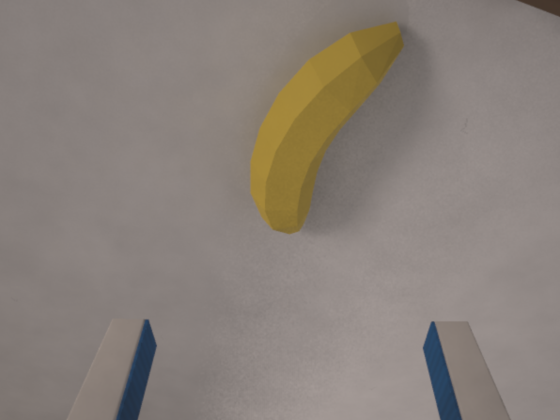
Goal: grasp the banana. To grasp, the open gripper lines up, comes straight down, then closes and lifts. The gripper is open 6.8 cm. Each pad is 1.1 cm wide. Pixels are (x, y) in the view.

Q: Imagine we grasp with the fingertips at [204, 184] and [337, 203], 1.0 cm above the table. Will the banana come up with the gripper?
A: Yes
